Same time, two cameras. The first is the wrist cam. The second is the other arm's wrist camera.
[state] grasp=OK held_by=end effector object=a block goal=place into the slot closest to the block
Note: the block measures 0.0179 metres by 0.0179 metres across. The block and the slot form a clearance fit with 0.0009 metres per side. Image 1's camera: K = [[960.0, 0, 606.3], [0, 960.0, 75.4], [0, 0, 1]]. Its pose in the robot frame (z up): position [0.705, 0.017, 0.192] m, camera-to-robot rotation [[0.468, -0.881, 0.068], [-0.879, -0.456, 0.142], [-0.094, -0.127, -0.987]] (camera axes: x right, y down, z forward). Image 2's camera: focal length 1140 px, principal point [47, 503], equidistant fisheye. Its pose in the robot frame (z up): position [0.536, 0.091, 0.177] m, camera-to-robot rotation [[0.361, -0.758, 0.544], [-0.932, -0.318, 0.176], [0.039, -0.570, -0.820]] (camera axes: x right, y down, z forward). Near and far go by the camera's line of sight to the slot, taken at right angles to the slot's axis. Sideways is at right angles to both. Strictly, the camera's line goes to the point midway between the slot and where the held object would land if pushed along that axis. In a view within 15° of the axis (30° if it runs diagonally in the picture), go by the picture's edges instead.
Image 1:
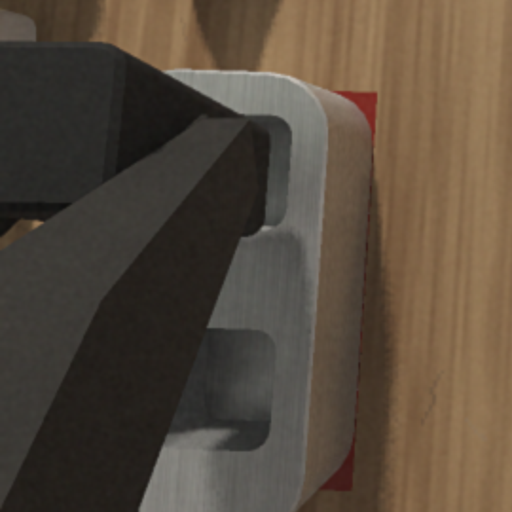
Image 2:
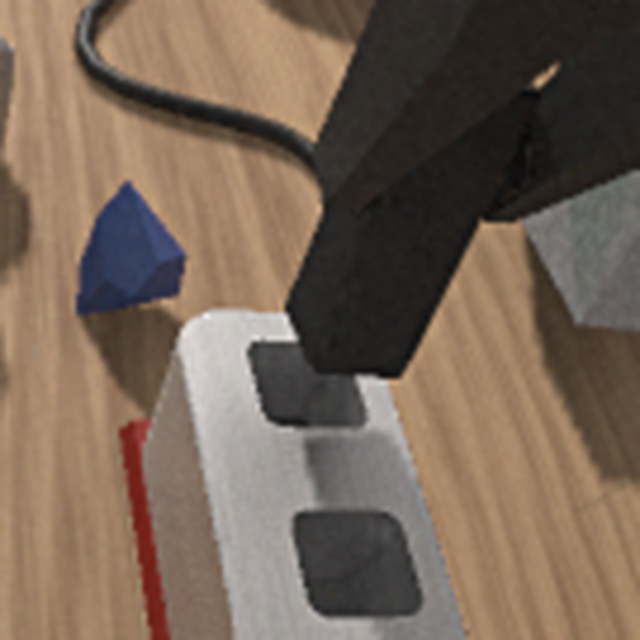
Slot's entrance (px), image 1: [232, 171]
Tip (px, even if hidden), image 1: [212, 180]
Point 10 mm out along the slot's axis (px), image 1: [208, 169]
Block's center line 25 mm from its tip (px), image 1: [146, 160]
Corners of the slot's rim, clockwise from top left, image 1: [180, 112], [293, 115], [285, 231], [169, 227]
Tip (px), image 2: [342, 342]
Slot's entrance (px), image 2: [307, 383]
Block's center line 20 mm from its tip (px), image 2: [386, 246]
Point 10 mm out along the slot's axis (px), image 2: [325, 344]
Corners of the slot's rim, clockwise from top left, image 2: [242, 339], [345, 344], [373, 430], [265, 427]
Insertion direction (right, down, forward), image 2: [-0.13, 0.57, 0.81]
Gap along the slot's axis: 12.4 mm
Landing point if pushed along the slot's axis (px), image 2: [319, 391]
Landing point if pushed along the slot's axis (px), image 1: [241, 181]
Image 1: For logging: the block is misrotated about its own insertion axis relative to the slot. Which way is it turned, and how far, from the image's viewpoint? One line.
counterclockwise 2 degrees
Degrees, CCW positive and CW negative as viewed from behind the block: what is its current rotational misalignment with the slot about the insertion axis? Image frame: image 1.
2°
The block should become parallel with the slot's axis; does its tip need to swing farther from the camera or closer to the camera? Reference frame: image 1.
Closer
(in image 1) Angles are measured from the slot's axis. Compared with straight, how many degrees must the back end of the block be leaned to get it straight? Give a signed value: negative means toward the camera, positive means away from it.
+3°
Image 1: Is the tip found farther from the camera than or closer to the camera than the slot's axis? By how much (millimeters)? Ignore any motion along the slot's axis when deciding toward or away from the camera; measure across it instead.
1.8 mm closer
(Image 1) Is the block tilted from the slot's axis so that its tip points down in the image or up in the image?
Down
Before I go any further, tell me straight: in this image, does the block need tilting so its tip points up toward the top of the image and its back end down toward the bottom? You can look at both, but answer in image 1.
Yes
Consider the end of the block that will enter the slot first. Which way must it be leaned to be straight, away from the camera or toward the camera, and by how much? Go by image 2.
Away from the camera, 6°
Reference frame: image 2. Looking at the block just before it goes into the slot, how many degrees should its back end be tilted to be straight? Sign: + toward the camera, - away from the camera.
+6°
